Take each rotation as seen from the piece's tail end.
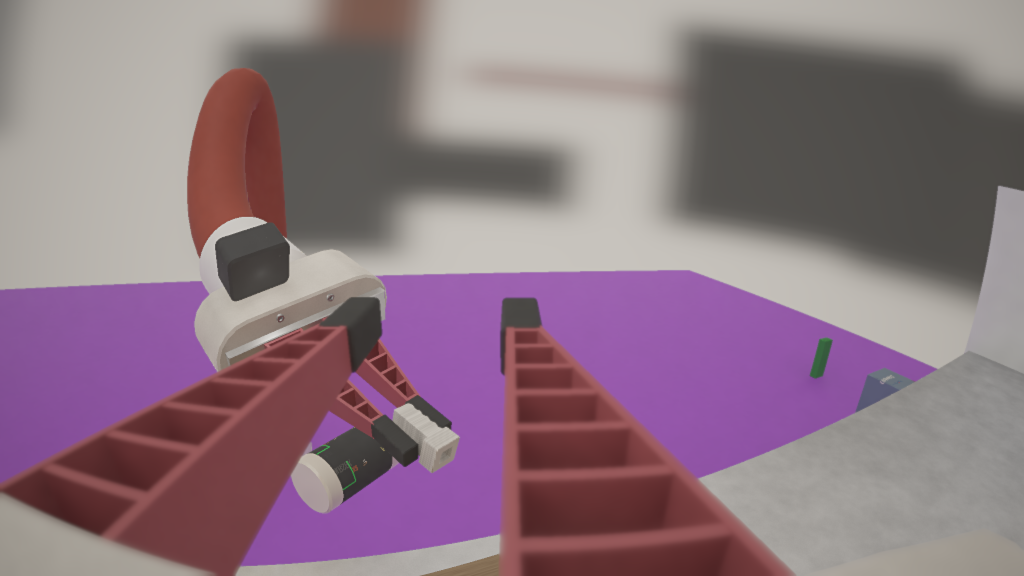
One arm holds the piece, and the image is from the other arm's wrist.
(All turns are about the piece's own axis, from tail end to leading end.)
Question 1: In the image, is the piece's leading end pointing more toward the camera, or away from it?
toward
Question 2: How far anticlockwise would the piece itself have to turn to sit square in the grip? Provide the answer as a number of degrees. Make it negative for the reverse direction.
-12
